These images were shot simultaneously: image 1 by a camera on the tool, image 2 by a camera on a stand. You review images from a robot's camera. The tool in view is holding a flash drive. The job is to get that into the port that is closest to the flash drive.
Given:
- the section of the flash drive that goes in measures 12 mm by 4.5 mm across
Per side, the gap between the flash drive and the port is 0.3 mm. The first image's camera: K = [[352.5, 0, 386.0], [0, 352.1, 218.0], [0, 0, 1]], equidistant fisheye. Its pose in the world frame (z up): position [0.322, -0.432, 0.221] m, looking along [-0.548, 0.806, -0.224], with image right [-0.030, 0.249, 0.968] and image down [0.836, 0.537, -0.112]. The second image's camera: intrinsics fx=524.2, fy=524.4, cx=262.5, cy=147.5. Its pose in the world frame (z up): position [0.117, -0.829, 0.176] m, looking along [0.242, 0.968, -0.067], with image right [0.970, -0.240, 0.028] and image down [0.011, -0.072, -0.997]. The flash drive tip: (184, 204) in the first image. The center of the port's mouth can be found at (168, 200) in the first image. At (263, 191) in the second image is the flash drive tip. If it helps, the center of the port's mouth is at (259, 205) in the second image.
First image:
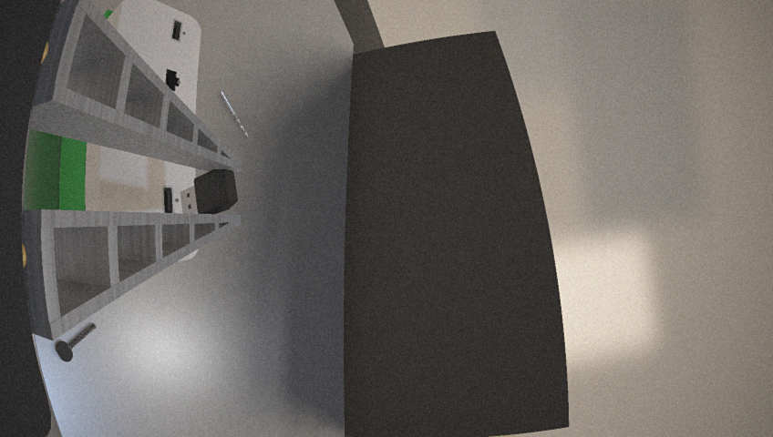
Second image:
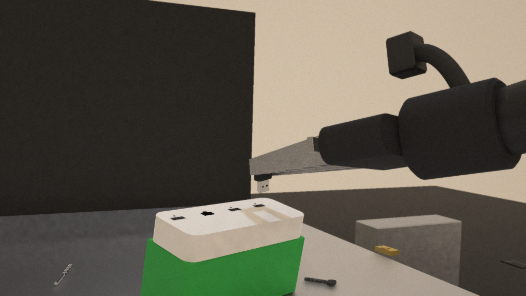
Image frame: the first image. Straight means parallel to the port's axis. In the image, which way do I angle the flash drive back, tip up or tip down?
Tip up
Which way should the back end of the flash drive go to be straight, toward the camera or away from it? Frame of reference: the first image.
Toward the camera, by 9.4°.
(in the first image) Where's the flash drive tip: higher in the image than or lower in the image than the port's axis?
lower
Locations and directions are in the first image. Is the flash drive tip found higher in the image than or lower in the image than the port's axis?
lower
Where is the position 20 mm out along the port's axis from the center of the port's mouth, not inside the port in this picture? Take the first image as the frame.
(190, 193)
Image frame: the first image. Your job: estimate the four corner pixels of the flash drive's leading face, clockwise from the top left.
(179, 191), (186, 192), (189, 217), (182, 217)
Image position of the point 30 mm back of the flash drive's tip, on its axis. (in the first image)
(230, 185)
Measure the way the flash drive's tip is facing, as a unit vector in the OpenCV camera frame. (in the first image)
[-0.94, 0.24, 0.26]
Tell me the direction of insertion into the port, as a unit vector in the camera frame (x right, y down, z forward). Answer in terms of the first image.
[-0.91, 0.11, 0.39]
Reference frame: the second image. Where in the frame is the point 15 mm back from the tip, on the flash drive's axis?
(262, 176)
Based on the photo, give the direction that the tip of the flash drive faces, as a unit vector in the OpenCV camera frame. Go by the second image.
[0.03, 0.98, 0.19]
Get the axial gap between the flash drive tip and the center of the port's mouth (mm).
13.7 mm
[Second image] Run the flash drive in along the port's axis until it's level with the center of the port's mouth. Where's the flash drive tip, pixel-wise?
(261, 205)
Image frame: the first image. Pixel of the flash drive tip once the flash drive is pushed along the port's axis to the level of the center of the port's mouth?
(170, 208)
